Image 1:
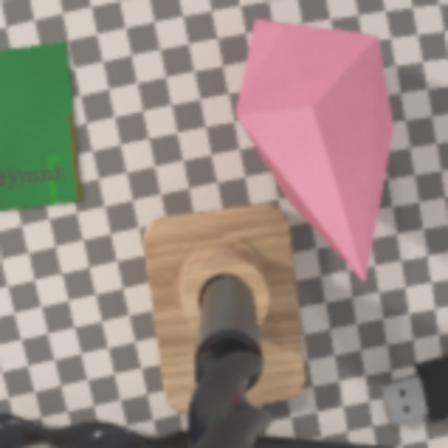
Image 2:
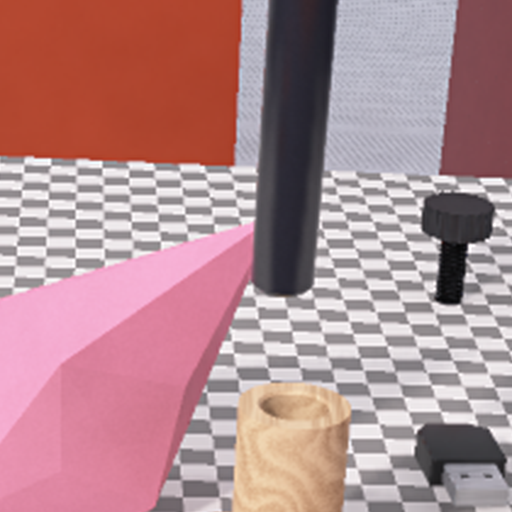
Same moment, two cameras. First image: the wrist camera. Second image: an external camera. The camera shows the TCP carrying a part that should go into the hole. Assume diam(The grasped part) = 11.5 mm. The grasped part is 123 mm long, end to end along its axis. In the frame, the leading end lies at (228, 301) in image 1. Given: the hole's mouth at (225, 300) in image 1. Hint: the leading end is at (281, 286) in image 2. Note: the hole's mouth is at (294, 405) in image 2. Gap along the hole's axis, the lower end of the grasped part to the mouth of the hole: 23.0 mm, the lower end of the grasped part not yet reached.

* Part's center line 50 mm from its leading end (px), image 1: (228, 357)
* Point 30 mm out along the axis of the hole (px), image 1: (235, 324)
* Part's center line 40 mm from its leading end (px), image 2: (298, 65)
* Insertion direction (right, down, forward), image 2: [-0.08, 0.83, 0.55]
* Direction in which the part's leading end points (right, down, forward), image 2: [-0.09, 0.79, 0.61]
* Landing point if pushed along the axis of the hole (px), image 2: (274, 404)
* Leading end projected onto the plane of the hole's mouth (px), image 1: (221, 285)
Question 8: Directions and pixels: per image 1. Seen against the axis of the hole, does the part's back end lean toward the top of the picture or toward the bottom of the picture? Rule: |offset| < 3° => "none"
none
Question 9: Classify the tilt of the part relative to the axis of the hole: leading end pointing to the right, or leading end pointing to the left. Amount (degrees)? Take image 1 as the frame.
Right, 4.1°
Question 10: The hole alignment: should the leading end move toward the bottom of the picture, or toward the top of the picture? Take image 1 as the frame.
Down
